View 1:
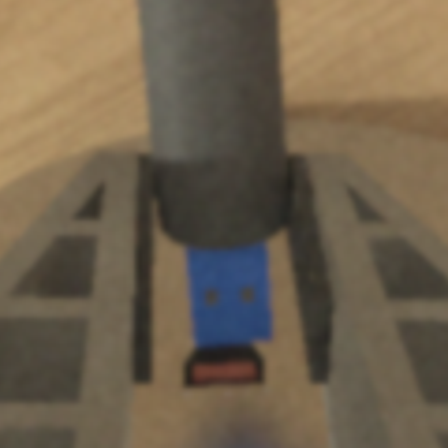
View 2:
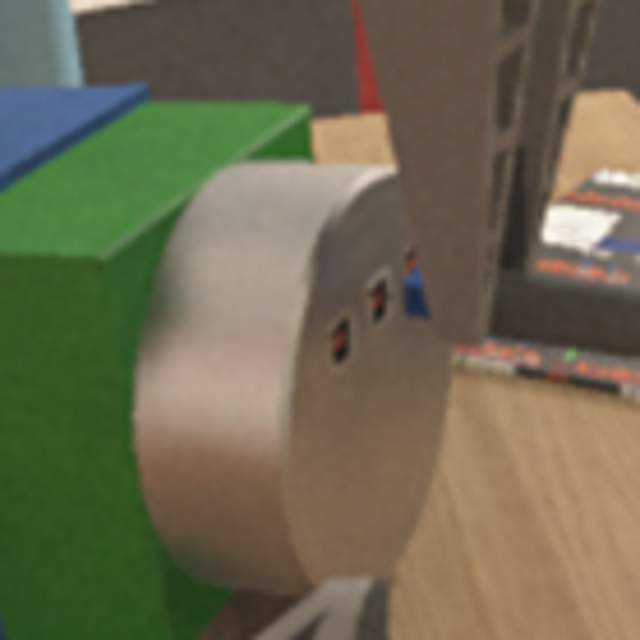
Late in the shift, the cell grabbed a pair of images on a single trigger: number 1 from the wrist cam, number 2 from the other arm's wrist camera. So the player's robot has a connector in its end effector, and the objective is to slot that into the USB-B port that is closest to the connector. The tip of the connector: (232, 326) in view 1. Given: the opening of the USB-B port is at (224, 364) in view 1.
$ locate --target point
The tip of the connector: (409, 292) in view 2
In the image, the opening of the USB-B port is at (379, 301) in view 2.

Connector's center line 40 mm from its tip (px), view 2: (621, 321)
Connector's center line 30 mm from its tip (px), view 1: (211, 51)
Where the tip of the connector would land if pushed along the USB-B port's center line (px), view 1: (236, 380)
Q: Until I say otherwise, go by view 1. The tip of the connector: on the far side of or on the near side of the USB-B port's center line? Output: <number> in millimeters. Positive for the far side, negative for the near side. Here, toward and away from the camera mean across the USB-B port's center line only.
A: -3
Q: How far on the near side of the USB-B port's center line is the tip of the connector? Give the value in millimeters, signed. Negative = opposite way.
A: 3
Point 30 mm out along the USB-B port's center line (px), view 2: (532, 314)
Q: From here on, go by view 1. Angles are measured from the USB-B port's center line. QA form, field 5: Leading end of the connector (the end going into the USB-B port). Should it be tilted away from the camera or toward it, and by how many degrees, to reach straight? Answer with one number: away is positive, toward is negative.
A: 3°
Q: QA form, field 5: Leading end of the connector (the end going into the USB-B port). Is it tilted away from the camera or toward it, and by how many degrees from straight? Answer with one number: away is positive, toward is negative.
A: -3°
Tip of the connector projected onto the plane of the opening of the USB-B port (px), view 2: (375, 289)
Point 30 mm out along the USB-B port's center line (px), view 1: (204, 110)
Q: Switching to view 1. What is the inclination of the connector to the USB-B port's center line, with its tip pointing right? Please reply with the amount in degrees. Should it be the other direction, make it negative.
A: 0
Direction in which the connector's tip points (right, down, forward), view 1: [0.08, 0.89, 0.46]
